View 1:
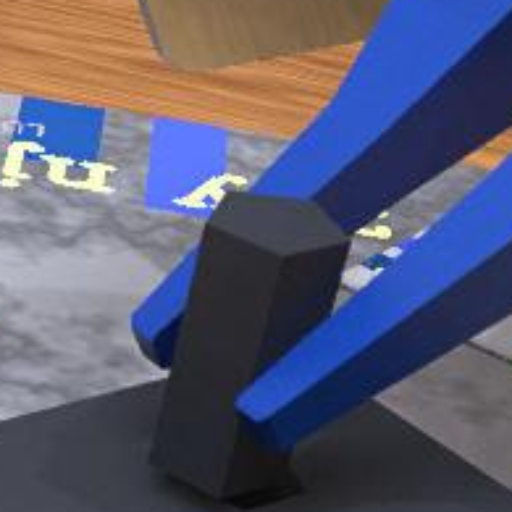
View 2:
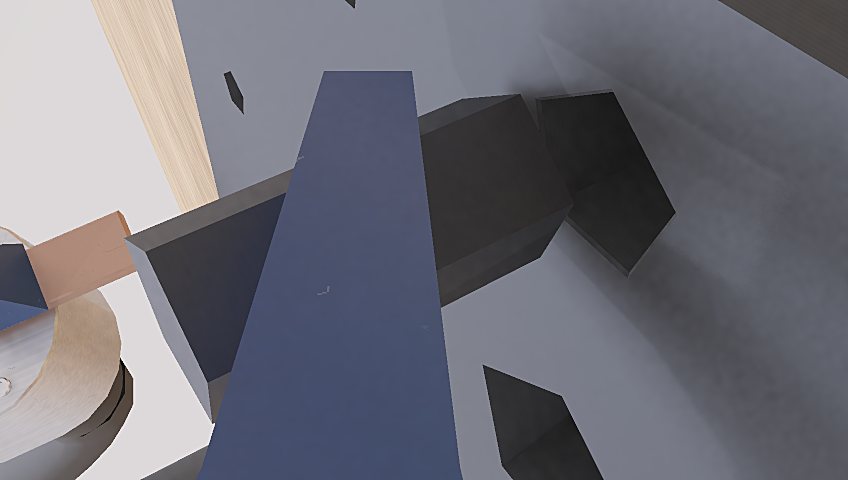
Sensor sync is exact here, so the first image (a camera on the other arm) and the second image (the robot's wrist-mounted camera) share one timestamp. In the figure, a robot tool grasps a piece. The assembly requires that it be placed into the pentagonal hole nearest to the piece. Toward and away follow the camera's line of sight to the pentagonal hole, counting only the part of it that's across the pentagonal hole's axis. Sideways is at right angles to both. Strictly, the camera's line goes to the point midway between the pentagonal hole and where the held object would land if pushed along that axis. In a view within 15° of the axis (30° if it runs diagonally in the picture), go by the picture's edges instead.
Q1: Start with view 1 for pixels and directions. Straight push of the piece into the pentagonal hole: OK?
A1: Not yet. Move the piece 2 mm to the right and 5 mm further from the camera. Then push it straight in.
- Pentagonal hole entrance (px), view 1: [236, 469]
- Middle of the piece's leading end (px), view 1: [213, 460]
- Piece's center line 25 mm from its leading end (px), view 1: [268, 250]
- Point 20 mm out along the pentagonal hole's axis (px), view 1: [279, 308]
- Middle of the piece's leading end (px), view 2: [513, 170]
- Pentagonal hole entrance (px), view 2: [597, 178]
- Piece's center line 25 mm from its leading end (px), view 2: [214, 306]
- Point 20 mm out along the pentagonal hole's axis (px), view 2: [364, 291]
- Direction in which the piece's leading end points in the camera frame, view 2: [0.84, -0.40, 0.37]
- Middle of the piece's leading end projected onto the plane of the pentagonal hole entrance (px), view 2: [548, 153]
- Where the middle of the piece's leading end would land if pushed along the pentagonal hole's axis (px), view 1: [206, 488]
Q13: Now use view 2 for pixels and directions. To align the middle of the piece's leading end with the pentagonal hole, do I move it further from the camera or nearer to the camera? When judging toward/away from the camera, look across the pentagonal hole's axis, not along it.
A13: Nearer
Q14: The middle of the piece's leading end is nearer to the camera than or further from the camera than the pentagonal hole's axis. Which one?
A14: Further
